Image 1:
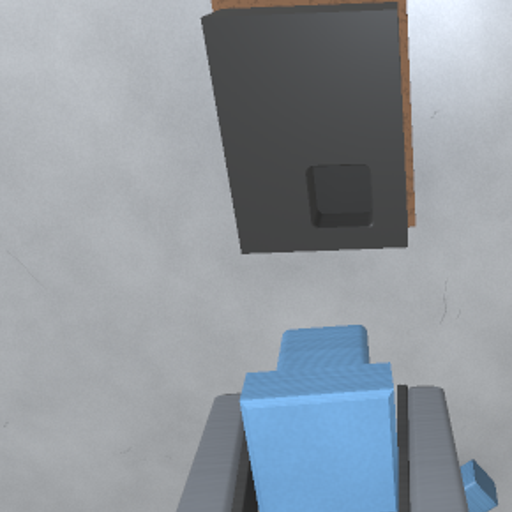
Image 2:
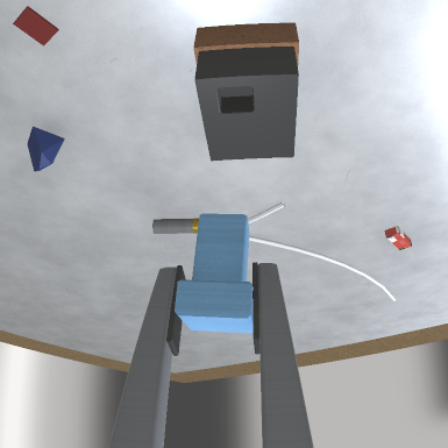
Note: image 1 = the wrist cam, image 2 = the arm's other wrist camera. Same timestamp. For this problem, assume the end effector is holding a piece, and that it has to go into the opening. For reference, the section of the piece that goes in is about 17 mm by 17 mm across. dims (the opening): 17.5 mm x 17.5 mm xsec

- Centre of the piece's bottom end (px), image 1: (328, 365)
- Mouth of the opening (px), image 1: (340, 197)
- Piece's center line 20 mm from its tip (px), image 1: (326, 412)
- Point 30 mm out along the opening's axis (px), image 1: (332, 232)
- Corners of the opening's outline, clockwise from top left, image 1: (306, 167), (368, 165), (373, 226), (313, 228)
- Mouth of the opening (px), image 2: (235, 100)
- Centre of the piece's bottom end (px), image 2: (225, 225)
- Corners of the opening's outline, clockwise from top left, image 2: (216, 88), (252, 86), (253, 112), (220, 113)
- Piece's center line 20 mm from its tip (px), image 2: (220, 276)
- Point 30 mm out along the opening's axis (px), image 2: (235, 142)
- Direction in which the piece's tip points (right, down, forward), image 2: [0.04, -0.94, 0.33]
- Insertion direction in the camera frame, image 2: [-0.04, -0.92, 0.39]
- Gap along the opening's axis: 8.08 cm
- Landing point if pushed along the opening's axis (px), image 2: (229, 85)
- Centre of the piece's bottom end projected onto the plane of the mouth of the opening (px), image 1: (351, 232)
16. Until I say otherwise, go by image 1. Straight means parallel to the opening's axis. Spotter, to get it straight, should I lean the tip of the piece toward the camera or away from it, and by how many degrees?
Toward the camera, 5°
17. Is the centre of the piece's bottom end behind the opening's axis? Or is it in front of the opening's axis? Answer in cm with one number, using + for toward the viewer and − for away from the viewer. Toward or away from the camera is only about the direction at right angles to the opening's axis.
-0.94
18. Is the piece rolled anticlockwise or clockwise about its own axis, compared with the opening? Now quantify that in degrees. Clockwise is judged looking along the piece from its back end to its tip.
0°
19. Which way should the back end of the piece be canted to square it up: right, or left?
It should be canted left.
